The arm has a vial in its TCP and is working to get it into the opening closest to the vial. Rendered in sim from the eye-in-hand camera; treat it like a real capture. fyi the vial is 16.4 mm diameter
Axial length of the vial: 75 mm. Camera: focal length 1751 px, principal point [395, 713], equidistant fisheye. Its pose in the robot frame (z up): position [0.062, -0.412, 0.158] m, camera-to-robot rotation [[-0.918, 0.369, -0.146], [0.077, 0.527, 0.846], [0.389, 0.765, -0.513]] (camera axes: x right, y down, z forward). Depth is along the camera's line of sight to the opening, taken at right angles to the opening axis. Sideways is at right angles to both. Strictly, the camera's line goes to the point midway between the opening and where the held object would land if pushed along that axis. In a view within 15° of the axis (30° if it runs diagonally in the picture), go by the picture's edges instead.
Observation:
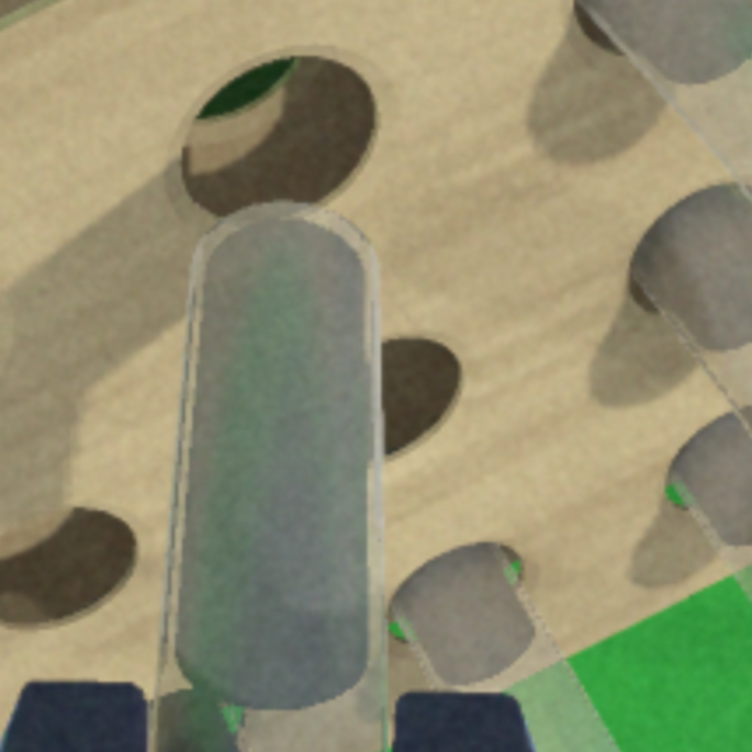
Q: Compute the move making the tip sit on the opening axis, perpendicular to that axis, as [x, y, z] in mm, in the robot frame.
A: [-5.4, -0.7, 0.0]
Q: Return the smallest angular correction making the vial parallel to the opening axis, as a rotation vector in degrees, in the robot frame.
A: [-2, -22, 0]
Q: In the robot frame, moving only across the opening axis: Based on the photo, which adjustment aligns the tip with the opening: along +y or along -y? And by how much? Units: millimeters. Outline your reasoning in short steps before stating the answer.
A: Move right ≈ 5.4 mm, along [-0.96, -0.28, 0.00]
Move farther from the camera ≈ 0.8 mm, along [-0.28, 0.96, 0.00]
y: 5.4 × -0.28 + 0.8 × 0.96 = -0.7 mm
Answer: 0.7 mm -y
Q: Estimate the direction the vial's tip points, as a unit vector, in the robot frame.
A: [-0.37, 0.04, -0.93]
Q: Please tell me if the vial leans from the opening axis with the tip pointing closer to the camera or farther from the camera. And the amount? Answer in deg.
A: 9° farther
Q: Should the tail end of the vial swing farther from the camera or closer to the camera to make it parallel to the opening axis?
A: farther
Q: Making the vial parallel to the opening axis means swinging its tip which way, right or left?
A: left
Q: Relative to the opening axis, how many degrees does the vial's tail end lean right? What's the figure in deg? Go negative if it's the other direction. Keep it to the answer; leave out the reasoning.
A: -20
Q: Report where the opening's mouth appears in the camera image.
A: [285, 151]
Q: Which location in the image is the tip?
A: [285, 266]
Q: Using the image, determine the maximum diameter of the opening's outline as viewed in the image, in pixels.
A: 212
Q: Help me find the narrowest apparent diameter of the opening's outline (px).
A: 156
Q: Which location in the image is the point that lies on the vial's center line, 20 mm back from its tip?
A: [279, 432]
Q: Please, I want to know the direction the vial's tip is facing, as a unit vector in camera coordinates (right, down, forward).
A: [-0.02, -0.83, 0.56]
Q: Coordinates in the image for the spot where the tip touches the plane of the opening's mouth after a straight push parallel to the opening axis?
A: [232, 175]
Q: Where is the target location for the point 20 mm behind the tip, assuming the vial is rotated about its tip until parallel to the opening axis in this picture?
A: [373, 418]
